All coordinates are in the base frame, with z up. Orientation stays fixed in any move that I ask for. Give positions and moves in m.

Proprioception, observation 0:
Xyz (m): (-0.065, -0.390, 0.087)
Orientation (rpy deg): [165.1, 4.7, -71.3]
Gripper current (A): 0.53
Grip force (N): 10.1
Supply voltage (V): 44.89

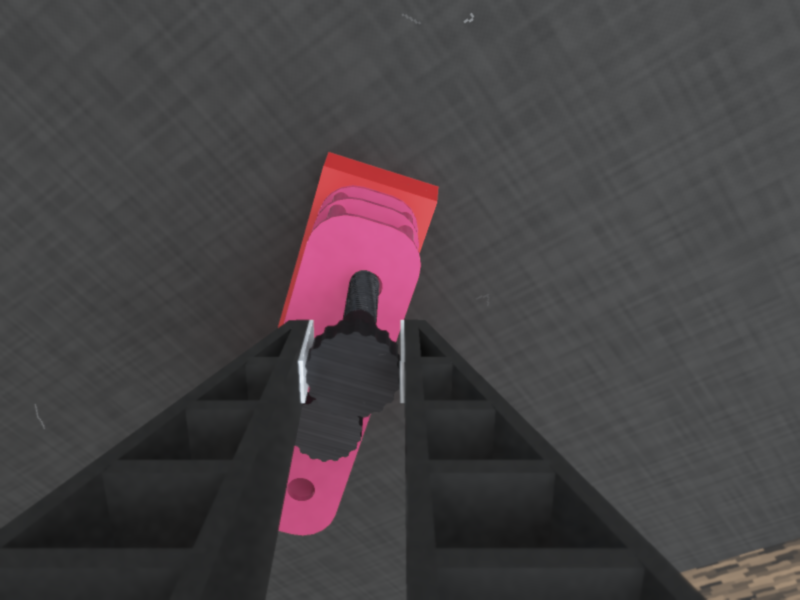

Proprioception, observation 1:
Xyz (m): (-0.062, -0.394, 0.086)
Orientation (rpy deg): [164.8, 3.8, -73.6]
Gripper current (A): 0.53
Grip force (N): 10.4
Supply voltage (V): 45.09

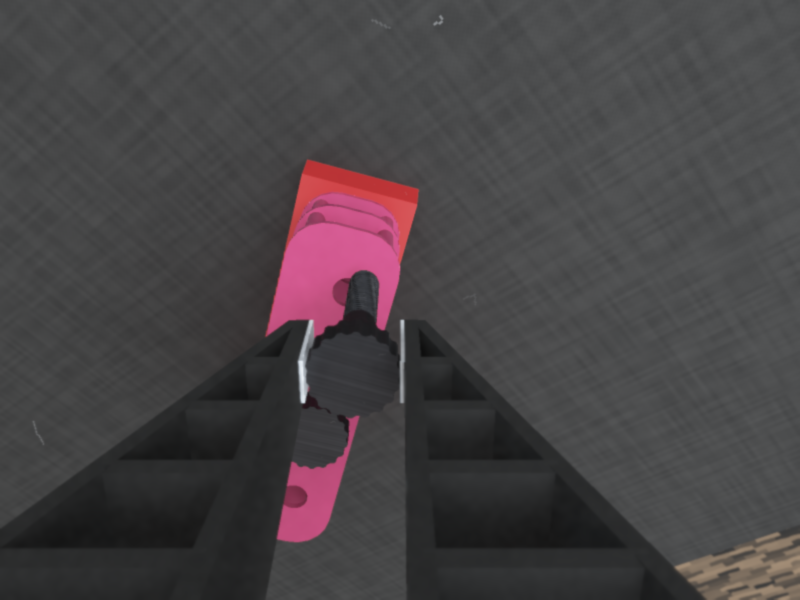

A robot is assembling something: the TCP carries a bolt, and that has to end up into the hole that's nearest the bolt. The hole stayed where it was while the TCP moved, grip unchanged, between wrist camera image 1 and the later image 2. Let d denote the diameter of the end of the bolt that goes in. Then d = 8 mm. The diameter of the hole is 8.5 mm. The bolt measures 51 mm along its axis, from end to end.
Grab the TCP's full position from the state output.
(-0.062, -0.394, 0.086)

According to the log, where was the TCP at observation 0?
(-0.065, -0.390, 0.087)

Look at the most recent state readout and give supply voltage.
45.09 V
